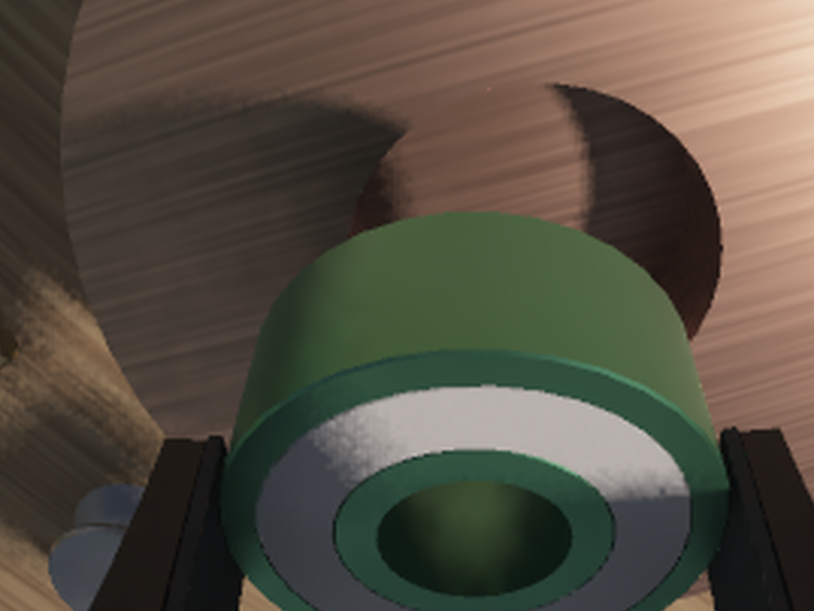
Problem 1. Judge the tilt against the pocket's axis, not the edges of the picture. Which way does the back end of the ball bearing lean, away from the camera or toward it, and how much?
Away from the camera, 9 degrees.
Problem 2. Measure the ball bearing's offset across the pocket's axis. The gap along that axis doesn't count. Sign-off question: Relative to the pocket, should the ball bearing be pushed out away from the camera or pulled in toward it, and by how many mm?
In toward the camera, 4 mm
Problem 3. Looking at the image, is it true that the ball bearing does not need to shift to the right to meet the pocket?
No
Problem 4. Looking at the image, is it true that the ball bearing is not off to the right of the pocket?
Yes
